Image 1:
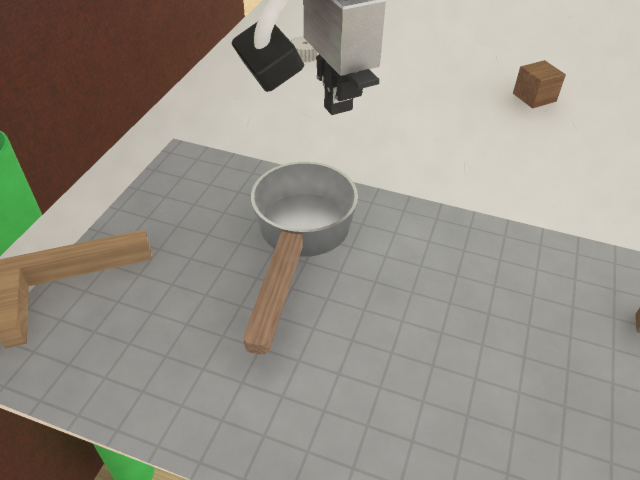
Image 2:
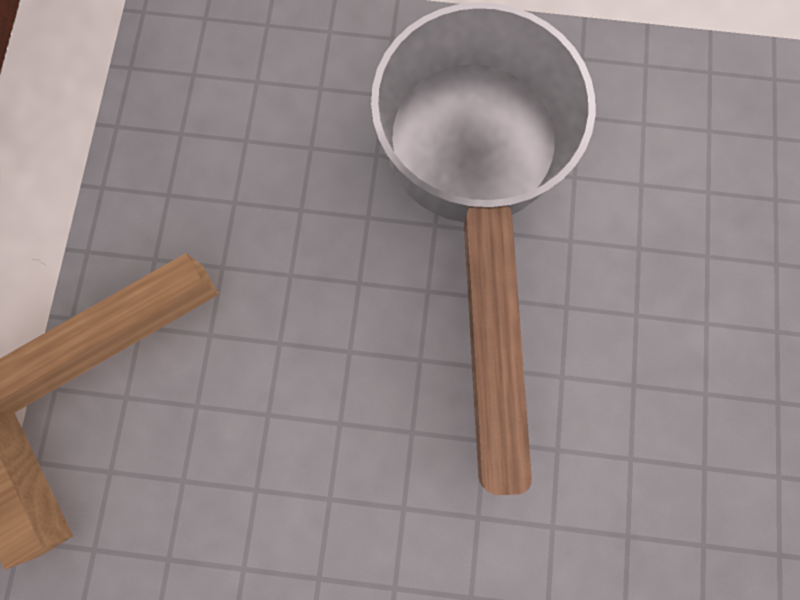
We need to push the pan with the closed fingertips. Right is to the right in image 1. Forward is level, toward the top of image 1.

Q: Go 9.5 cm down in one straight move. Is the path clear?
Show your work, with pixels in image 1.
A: Path of the gripper's tip: [338, 108] to [335, 180]
Height above the table: 11.2 cm to 1.7 cm
After 7.0 cm, a finger hits the pan at [330, 168].
Answer: No.
